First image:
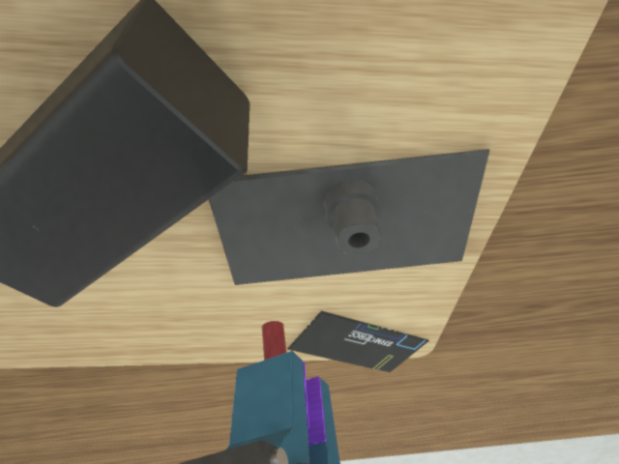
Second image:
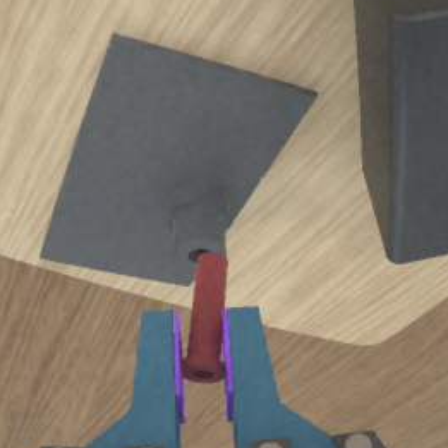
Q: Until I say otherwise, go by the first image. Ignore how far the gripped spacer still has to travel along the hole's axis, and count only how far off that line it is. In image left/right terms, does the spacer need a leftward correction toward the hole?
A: No

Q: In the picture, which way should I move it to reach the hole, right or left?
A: right

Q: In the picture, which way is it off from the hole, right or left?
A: left

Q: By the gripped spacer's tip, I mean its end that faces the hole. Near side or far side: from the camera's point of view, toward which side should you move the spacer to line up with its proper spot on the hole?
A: Near side

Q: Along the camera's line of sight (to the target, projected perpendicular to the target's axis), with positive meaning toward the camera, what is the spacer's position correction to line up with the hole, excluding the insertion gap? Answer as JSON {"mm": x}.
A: {"mm": 9}

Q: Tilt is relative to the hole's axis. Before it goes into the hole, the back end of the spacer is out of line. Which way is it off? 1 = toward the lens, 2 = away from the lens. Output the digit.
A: 2

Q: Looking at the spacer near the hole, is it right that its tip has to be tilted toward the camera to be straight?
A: No
